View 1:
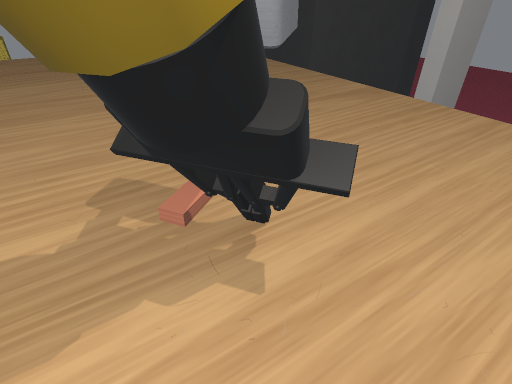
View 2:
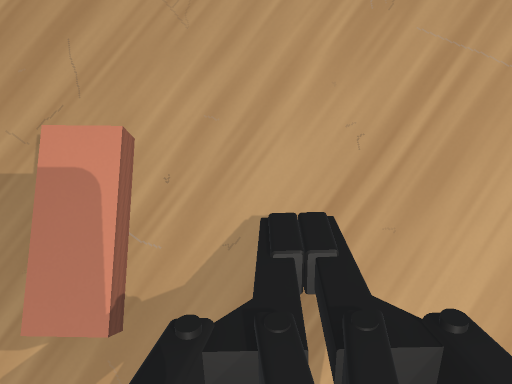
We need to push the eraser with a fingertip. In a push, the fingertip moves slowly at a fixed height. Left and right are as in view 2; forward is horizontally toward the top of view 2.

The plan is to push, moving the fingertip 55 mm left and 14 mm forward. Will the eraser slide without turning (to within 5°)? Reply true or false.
false
